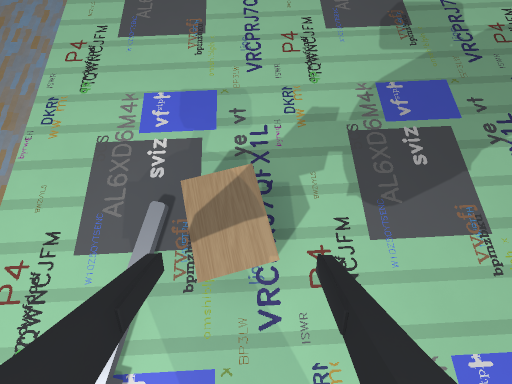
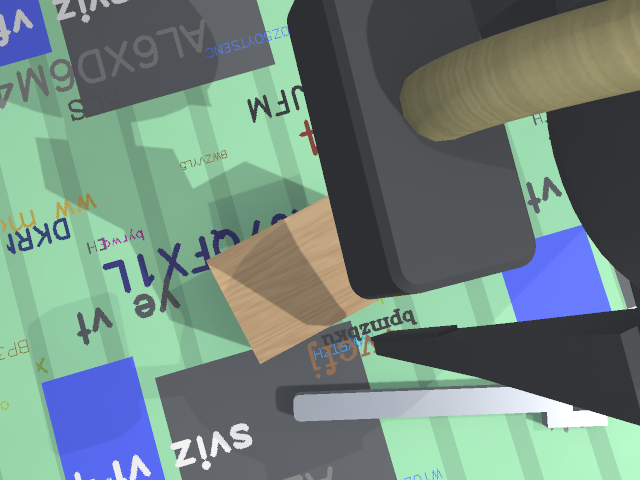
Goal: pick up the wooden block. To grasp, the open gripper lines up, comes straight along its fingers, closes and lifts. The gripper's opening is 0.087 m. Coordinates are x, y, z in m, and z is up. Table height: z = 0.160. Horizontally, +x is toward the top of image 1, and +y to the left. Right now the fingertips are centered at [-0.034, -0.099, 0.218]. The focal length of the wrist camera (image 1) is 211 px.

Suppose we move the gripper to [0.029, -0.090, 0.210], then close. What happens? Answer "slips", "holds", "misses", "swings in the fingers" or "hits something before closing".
misses

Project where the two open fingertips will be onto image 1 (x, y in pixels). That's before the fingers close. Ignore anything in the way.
[166, 166] and [292, 166]

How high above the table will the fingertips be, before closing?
0.050 m

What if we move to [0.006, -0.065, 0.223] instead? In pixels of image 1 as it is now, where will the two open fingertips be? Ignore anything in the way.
[112, 191] and [255, 192]

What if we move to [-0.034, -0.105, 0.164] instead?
[198, 260] and [306, 261]
